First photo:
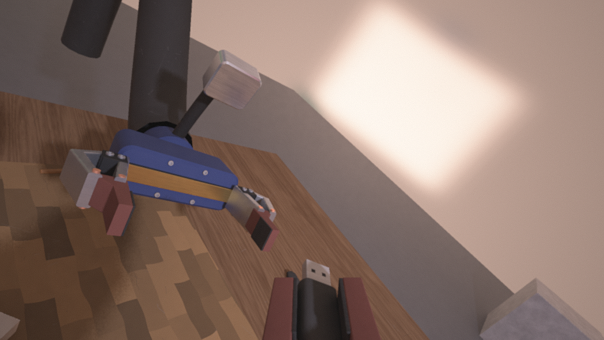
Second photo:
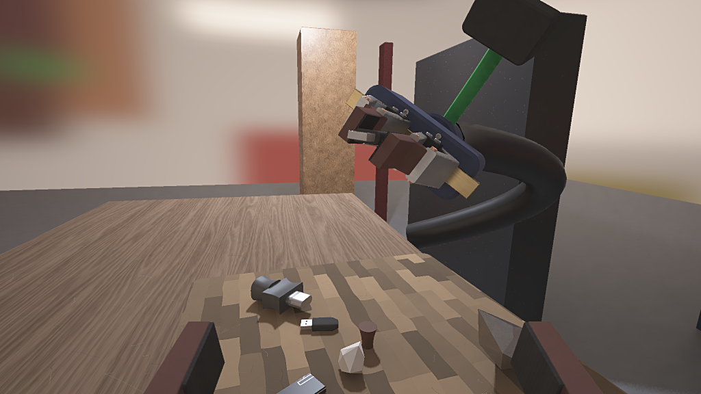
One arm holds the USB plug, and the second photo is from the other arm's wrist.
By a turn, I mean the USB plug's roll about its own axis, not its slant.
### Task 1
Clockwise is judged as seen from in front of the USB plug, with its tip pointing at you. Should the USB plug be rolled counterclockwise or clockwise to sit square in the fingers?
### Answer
clockwise
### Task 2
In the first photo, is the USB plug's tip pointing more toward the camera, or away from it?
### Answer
away
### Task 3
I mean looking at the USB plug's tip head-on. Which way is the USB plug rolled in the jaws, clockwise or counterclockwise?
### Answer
counterclockwise
